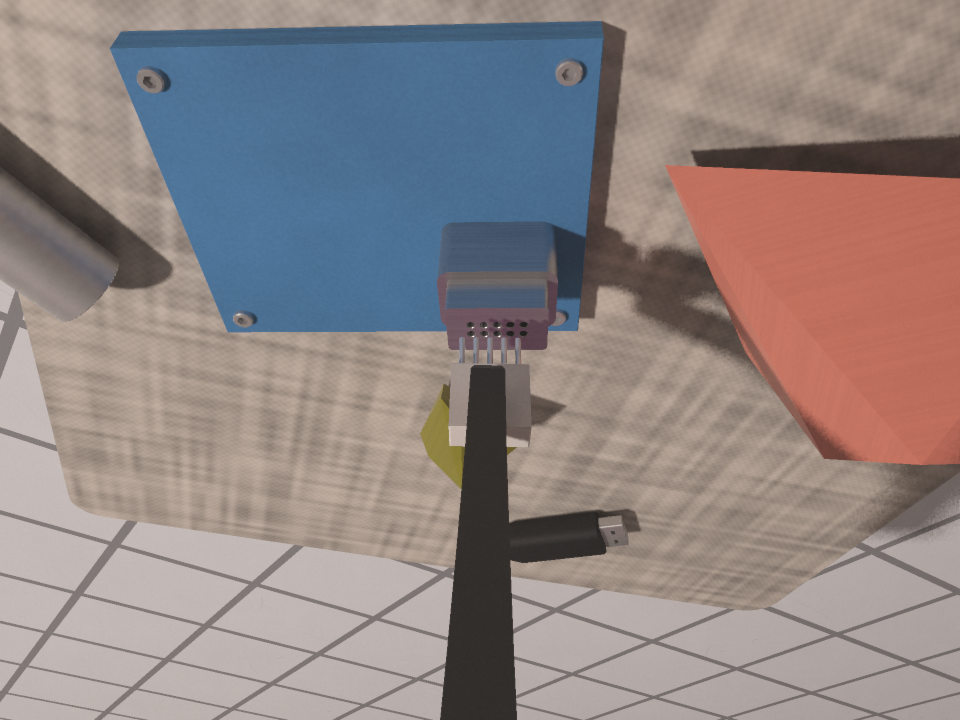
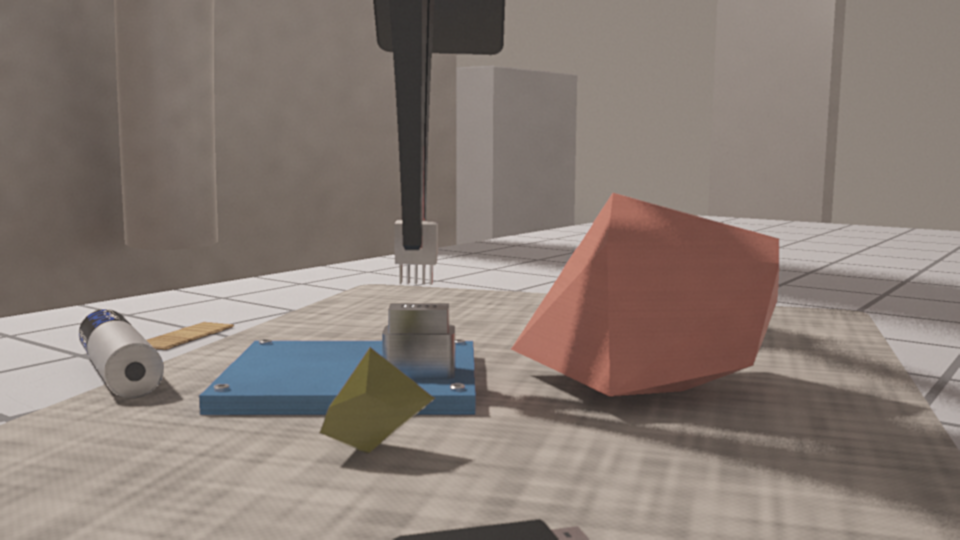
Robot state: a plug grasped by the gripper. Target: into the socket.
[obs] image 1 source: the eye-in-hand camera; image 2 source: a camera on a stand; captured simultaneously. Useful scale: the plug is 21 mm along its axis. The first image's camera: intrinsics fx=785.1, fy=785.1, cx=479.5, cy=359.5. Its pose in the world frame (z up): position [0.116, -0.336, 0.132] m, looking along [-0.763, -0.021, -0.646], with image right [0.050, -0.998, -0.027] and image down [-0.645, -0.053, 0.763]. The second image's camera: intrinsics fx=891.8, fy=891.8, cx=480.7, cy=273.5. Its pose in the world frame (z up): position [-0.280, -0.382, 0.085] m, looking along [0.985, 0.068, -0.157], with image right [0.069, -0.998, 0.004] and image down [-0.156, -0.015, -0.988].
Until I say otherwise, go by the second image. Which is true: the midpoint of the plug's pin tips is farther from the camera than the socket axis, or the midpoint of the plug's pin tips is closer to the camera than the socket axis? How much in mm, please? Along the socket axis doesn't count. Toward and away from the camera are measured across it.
farther, 3.8 mm

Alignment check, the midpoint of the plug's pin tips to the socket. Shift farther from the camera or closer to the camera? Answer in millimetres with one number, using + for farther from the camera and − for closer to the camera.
-3.8

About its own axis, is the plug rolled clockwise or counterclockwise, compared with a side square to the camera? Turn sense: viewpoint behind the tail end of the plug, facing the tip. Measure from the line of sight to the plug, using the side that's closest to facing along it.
clockwise

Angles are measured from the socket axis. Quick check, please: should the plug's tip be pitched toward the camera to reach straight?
Yes

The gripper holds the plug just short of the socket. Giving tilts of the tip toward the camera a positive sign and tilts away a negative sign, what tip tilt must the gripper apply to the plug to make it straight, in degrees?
+2°

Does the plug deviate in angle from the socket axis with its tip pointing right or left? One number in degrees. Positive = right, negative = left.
-1

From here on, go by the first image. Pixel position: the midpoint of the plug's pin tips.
(490, 343)

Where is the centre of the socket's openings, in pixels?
(497, 329)

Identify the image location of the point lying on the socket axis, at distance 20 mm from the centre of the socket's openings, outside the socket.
(495, 413)

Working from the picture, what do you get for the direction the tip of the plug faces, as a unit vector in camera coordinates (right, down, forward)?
[0.01, -0.79, 0.62]

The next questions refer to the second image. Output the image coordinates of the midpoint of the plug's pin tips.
(416, 283)

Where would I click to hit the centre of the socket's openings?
(419, 306)

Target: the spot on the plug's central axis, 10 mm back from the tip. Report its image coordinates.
(416, 253)

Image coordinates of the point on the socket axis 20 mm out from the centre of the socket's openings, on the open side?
(418, 245)

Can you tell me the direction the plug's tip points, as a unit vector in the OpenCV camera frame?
[-0.02, 0.98, 0.19]

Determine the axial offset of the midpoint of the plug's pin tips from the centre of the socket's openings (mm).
6.9 mm

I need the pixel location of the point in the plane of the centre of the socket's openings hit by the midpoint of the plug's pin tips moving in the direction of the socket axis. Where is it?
(416, 304)

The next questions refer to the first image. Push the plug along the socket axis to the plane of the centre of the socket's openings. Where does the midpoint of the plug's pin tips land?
(490, 316)
